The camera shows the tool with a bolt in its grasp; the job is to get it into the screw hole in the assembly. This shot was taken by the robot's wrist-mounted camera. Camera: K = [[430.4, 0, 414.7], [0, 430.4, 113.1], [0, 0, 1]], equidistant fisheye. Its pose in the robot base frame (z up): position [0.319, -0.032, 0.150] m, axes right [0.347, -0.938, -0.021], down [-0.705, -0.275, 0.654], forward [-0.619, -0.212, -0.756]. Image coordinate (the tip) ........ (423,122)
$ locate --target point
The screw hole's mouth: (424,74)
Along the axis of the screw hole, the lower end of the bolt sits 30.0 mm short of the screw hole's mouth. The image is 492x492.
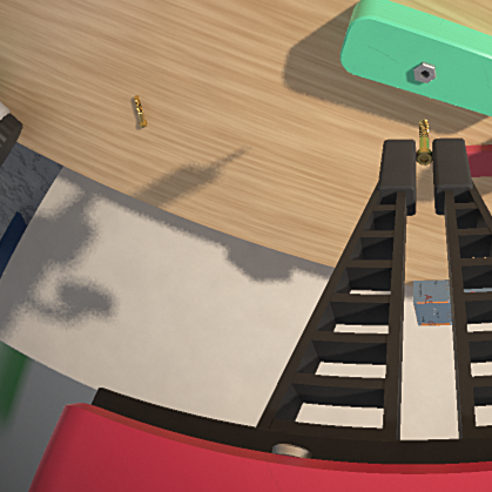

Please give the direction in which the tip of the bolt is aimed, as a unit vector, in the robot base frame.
[-0.22, -0.07, -0.97]
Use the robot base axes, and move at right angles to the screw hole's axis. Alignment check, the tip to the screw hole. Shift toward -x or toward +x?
-x
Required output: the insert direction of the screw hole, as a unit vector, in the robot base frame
[0.00, 0.00, -1.00]
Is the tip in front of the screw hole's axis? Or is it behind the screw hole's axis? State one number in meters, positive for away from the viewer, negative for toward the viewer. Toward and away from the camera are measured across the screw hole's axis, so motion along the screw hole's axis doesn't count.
-0.003
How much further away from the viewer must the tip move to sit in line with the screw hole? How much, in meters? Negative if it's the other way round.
+0.003
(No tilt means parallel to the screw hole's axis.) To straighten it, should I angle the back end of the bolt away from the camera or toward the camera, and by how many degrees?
Away from the camera, 13 degrees
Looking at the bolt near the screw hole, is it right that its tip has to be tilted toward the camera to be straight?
Yes
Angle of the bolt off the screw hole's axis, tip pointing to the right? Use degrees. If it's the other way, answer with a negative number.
-1
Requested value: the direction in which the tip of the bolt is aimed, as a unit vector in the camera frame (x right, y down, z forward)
[0.01, -0.46, 0.89]
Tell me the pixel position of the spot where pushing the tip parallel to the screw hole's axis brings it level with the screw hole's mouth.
(424,68)
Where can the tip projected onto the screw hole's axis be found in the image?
(424,129)
